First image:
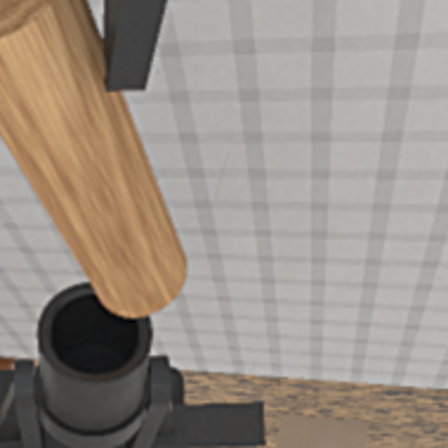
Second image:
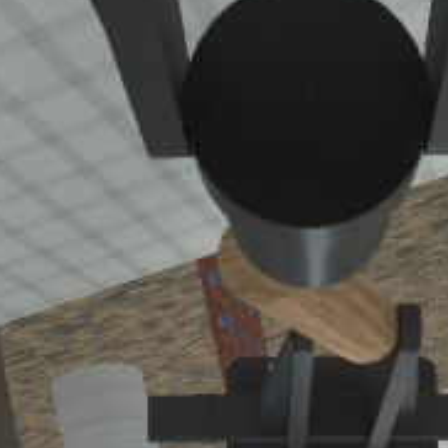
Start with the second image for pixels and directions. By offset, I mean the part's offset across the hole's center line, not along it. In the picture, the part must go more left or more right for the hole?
More right
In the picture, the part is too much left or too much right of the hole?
Too much left
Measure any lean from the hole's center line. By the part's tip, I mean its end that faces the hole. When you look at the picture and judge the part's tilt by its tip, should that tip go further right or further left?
The tip should go further right.
